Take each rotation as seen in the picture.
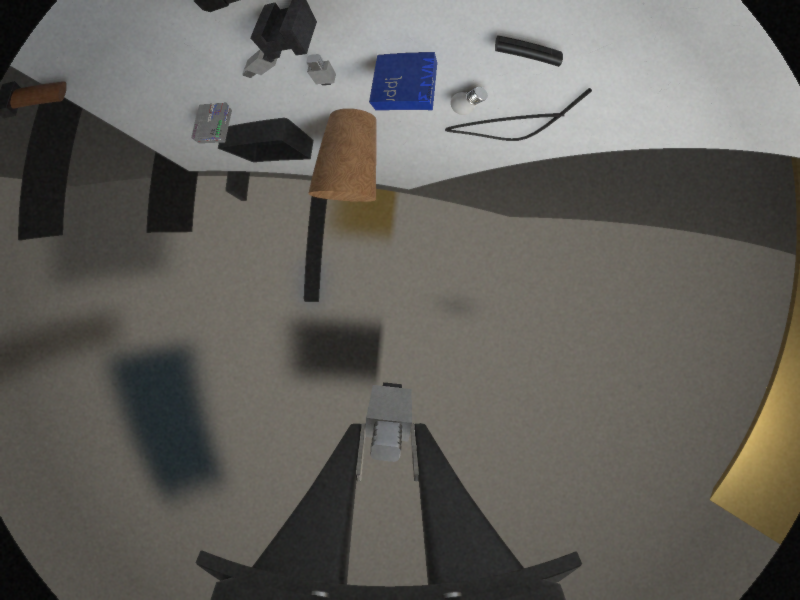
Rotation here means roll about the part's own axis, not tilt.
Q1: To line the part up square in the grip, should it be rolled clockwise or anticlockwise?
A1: Anticlockwise
